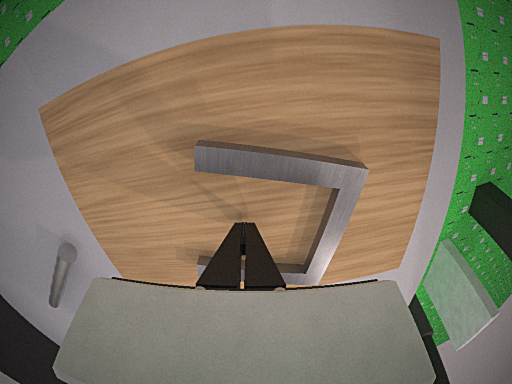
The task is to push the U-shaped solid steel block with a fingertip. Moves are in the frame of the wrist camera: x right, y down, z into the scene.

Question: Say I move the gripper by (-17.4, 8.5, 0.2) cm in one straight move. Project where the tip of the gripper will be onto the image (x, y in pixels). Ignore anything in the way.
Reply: (72, 302)

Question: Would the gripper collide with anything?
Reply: No

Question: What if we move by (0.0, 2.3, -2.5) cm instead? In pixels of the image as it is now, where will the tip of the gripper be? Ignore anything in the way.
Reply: (243, 273)

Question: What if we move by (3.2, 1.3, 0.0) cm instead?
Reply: (291, 246)

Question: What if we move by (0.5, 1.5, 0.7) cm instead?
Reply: (252, 247)

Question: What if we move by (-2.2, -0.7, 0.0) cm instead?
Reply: (211, 216)
